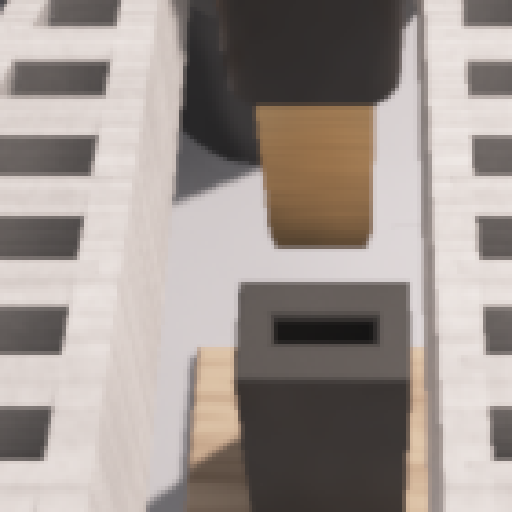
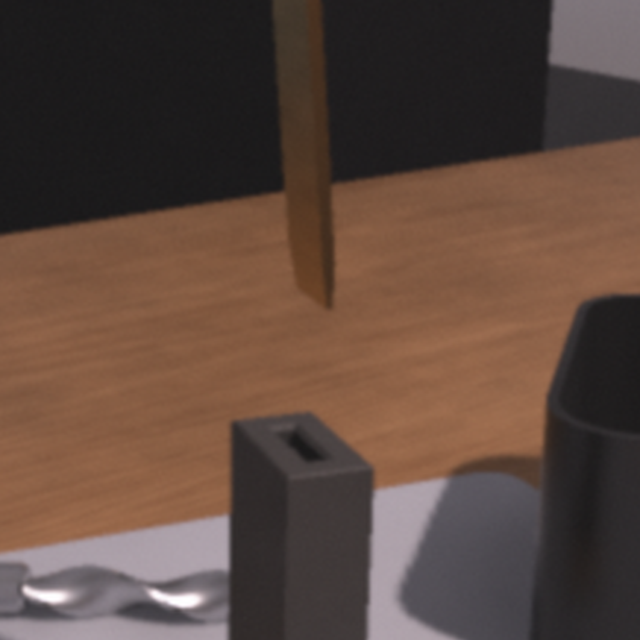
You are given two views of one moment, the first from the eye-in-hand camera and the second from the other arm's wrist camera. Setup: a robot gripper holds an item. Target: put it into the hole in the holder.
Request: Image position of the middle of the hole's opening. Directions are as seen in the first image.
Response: x=323, y=329
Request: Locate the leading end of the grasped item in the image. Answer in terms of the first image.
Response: x=321, y=245
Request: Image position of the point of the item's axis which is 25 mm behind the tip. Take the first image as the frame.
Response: x=318, y=179
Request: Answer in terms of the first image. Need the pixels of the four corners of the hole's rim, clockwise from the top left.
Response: x=273, y=318, x=374, y=318, x=374, y=341, x=272, y=341
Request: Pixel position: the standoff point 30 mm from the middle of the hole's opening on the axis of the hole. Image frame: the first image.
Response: x=319, y=242
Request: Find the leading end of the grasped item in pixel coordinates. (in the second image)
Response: x=314, y=298
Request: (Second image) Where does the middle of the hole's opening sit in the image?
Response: x=300, y=442
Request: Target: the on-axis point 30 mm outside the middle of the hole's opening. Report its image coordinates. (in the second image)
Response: x=305, y=272
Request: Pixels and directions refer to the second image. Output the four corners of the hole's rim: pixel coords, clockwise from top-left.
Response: x=274, y=427, x=293, y=424, x=328, y=457, x=308, y=460
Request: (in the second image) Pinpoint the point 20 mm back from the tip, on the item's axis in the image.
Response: x=307, y=181
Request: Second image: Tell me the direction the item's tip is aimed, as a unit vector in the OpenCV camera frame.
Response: [0.03, 0.94, 0.33]
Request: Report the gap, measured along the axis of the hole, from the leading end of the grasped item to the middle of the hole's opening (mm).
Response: 25.5
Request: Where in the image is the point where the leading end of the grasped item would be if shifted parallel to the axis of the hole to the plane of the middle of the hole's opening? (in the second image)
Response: x=310, y=441
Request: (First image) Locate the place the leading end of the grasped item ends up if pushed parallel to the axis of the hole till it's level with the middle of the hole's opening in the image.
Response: x=324, y=318
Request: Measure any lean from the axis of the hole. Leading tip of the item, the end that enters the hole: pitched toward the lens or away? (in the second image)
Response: Away
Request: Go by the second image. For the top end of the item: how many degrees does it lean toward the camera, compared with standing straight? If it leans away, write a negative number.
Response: +2°
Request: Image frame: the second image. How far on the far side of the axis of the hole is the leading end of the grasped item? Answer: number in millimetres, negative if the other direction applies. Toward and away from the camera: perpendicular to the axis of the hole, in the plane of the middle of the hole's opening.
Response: 0.5
